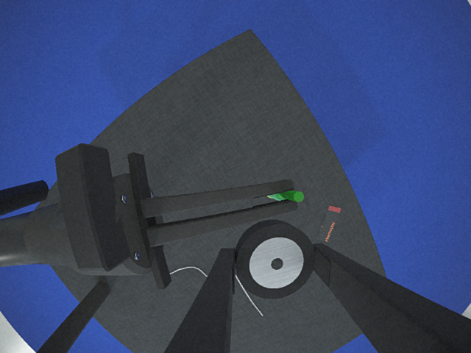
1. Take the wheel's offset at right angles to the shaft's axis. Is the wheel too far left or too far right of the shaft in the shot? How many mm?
Left, 14 mm

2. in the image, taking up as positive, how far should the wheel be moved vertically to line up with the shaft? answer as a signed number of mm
+28 mm

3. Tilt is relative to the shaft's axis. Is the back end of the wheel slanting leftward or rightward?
It slants rightward.
